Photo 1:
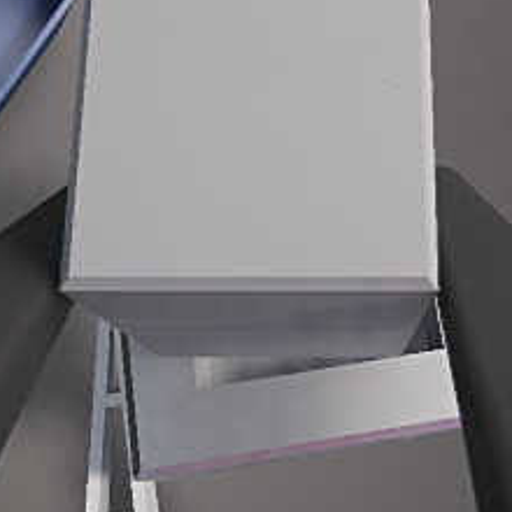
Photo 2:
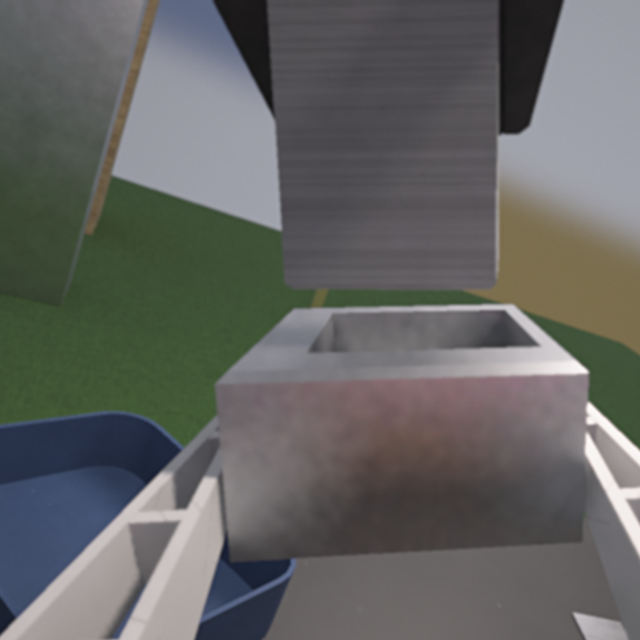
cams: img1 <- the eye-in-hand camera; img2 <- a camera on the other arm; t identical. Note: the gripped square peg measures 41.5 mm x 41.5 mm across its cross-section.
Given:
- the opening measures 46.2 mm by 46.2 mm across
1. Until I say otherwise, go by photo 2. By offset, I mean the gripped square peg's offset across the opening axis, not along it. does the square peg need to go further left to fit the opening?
no

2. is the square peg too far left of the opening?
yes

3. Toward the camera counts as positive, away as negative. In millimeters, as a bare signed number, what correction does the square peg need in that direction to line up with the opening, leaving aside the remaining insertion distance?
-1

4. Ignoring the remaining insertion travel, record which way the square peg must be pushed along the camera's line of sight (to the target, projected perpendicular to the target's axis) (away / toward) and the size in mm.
Away, 1 mm
